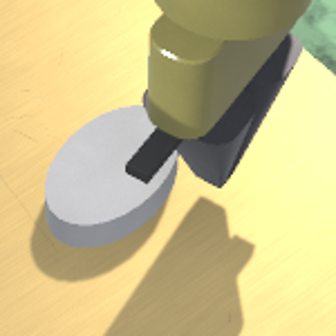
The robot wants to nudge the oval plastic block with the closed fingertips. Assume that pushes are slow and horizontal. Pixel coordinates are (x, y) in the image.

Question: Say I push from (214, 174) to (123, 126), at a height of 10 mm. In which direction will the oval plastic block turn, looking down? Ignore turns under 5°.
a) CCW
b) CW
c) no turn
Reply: a
